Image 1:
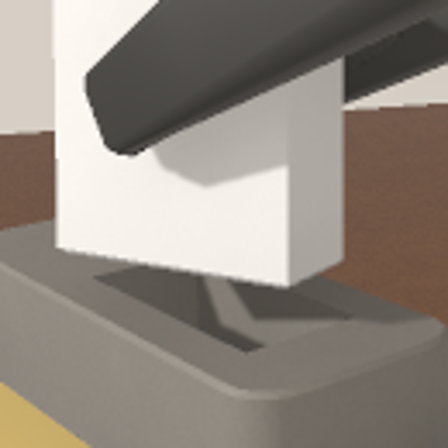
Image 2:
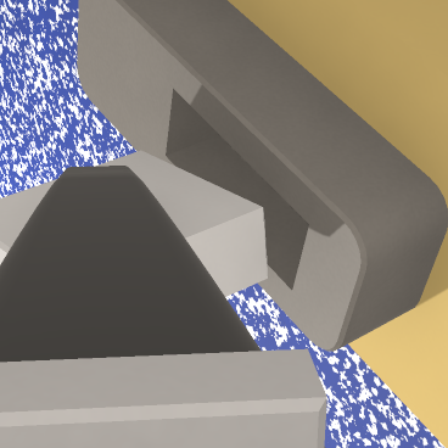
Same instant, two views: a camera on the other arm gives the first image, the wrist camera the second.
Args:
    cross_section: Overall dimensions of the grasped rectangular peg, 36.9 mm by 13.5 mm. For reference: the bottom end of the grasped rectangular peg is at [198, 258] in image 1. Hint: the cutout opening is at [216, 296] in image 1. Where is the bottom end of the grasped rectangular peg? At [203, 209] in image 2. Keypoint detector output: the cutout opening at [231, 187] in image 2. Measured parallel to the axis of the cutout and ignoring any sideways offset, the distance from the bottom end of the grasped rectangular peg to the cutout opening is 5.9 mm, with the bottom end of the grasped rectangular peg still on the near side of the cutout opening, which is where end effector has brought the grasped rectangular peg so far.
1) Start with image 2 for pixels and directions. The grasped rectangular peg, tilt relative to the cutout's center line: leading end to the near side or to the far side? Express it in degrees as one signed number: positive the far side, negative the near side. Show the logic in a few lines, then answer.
Leading end at [203, 209]
10 mm back along its center line: [158, 227]
If it were straight, that would be at [158, 229]
The difference has a component of 1.0 px to the near side
At about 2.43 px/mm, that's 1.0 / 2.43 = 0.4 mm
Its rear end leans asin(0.4 / 10) = 2° that way, so its leading end points to the far side
Answer: 2
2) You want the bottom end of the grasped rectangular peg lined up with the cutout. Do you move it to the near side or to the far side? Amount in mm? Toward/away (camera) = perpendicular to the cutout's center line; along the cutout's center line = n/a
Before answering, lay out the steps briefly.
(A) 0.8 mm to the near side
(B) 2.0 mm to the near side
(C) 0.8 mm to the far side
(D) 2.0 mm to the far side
Image 2: leading end at [203, 209], cutout at [231, 187]
Image 1: leading end at [198, 258], cutout at [216, 296]
Let g be the gap along the axis, d the offset away from image 2's camera, and s the offset downward in image 2
s ≈ 1.8 mm
In image 2 it looks 6.1 mm out along the axis: 0.87 g + 0.5 d = 6.1
In image 1 it looks -2.2 mm across the axis (right is positive): -0.99 d - 0.12 s = -2.2
Solving: g = 5.9 mm, d = 2.0 mm
Answer: B
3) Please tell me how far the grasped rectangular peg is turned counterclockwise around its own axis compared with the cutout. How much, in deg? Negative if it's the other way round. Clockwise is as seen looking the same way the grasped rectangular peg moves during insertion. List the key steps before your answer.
Across its leading end, its midline runs from [201, 178] to [206, 239]
Matched to the cutout, that would run from [208, 184] to [199, 232]
So it's rolled about 23° counterclockwise
Answer: 23
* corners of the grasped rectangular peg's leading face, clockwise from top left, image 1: [65, 252], [123, 232], [335, 265], [285, 288]
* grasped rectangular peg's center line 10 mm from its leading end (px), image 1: [197, 185]
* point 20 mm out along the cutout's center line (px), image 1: [209, 152]
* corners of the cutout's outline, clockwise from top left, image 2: [173, 88], [309, 224], [292, 290], [165, 155]
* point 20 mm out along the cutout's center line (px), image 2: [139, 225]
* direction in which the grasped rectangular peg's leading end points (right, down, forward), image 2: [0.81, -0.31, 0.50]
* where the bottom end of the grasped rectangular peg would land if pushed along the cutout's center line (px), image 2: [229, 198]
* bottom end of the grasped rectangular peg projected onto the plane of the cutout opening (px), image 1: [200, 301]
